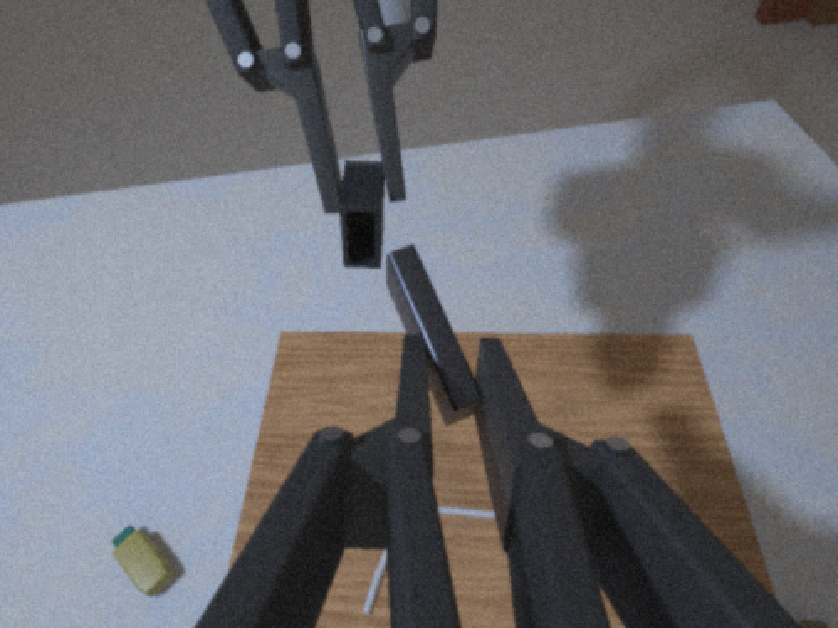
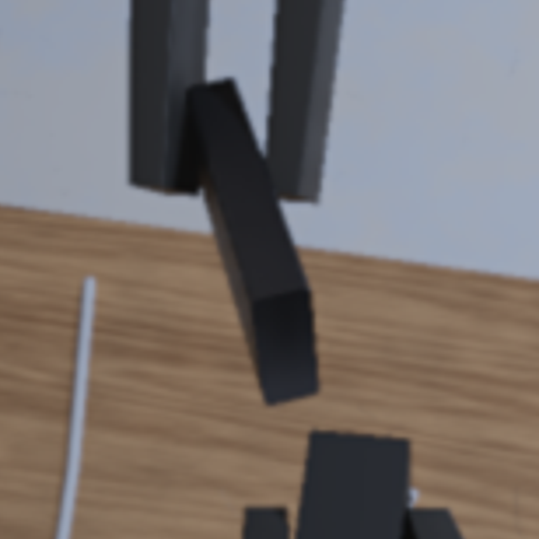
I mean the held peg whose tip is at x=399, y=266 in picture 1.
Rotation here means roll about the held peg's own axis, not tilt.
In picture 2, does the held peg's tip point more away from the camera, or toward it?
Toward
